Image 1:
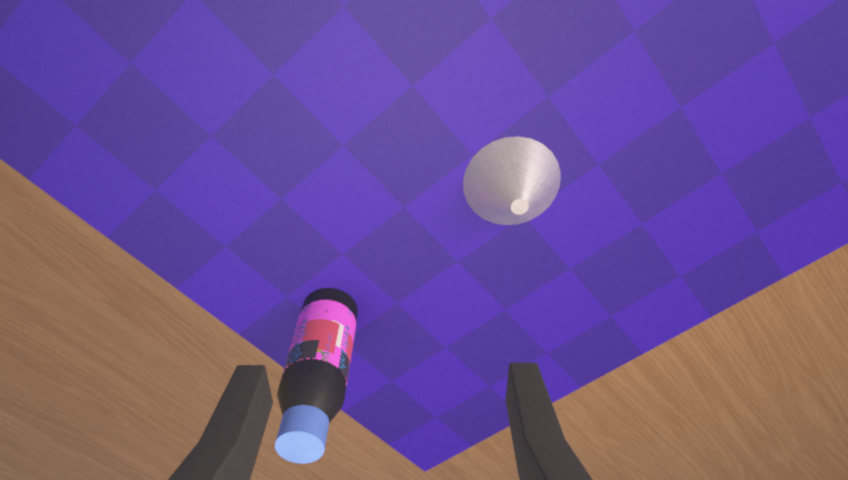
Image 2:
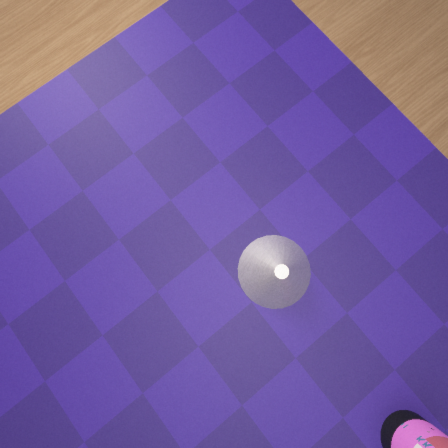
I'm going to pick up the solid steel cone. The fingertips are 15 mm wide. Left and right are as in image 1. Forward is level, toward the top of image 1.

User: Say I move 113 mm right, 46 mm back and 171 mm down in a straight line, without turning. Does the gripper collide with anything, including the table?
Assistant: No.
